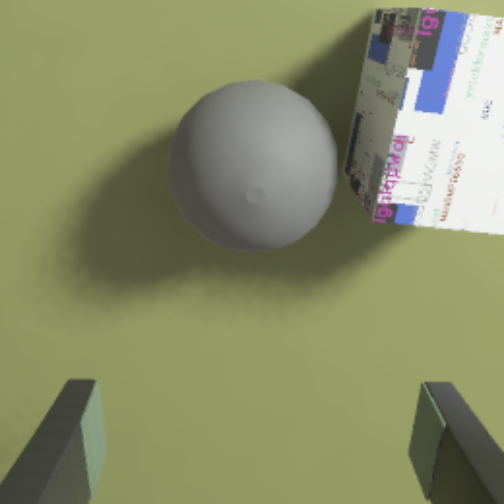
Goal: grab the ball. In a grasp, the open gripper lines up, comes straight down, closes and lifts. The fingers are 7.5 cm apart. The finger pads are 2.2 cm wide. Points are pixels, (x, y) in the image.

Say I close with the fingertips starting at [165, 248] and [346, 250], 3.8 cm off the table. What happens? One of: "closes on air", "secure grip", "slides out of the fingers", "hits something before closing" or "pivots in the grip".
slides out of the fingers
